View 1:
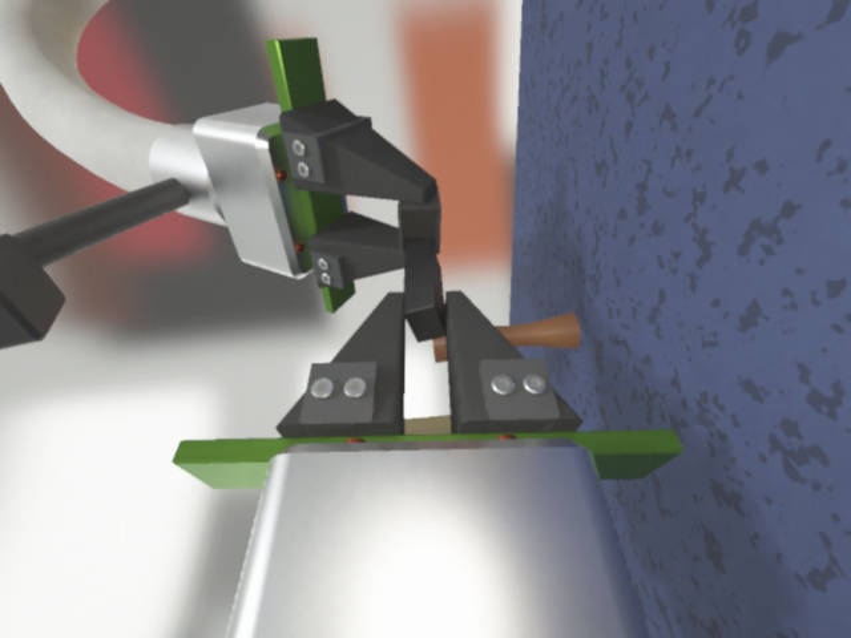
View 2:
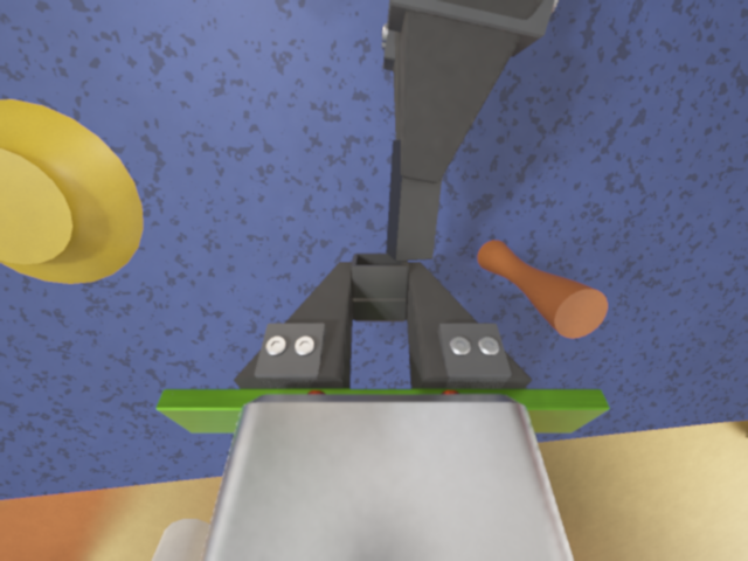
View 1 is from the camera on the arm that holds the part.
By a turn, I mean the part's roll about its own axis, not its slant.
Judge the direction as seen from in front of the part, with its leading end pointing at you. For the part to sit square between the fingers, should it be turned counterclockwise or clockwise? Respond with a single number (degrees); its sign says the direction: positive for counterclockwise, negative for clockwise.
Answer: 18
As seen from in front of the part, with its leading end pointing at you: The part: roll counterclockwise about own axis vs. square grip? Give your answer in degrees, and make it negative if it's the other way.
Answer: -18
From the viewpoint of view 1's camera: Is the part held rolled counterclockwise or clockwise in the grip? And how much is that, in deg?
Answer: Counterclockwise, 18°
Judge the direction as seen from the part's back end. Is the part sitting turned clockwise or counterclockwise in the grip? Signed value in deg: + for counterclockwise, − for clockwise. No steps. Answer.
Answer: 18
